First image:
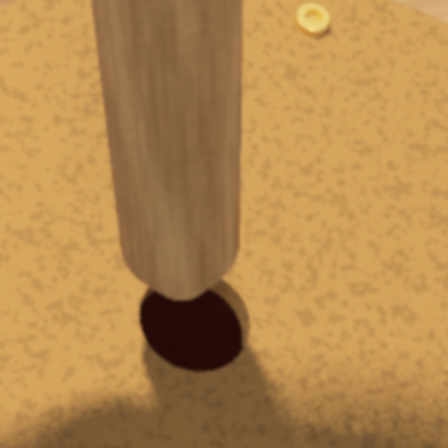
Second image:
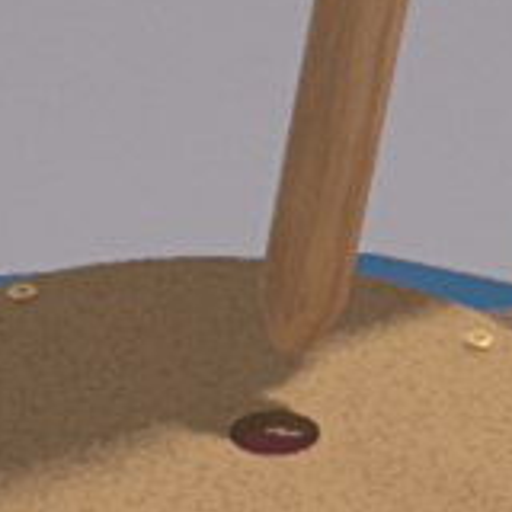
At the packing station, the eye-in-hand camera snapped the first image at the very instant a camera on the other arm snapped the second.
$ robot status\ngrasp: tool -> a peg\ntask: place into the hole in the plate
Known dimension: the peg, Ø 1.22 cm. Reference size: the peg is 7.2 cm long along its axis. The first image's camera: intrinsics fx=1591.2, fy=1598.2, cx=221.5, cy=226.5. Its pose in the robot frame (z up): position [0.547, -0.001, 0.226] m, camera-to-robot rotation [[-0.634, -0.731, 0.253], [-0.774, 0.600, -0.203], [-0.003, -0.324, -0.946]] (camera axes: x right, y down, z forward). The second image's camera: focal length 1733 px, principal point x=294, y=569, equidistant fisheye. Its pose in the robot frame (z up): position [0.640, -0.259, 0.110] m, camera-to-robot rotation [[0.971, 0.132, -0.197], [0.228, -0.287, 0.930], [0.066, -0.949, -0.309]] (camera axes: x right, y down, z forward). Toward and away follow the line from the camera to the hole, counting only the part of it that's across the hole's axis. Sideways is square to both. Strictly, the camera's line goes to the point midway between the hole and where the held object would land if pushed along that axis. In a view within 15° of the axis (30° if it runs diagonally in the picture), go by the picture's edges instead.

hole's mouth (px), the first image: x=195, y=319
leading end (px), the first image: x=181, y=274
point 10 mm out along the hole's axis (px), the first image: x=214, y=278
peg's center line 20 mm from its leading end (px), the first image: x=176, y=174
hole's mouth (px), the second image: x=274, y=432
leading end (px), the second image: x=292, y=345
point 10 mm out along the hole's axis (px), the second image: x=273, y=370
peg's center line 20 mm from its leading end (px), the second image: x=319, y=207
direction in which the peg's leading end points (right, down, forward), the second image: [-0.18, 0.88, 0.45]
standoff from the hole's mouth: 12.1 mm
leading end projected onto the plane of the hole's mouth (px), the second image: x=293, y=420
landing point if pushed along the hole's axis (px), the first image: x=159, y=325
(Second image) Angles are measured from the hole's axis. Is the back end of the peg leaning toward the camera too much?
No
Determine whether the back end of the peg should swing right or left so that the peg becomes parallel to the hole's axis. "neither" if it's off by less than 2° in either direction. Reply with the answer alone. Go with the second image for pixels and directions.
left
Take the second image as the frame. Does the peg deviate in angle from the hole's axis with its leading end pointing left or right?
left
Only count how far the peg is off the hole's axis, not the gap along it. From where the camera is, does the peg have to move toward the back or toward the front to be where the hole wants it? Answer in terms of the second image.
front
